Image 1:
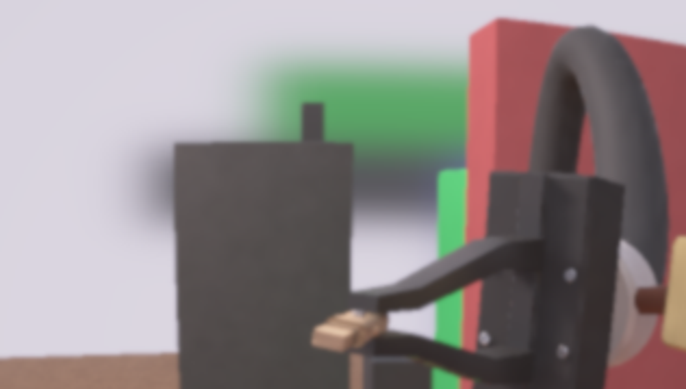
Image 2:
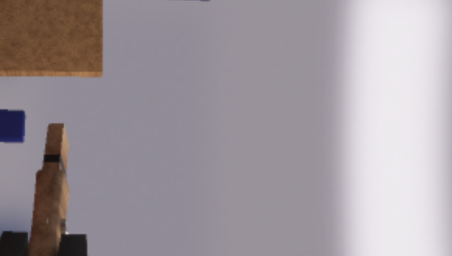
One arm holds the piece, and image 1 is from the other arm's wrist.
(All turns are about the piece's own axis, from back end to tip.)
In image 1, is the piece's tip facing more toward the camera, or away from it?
Toward

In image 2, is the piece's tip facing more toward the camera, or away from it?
Away
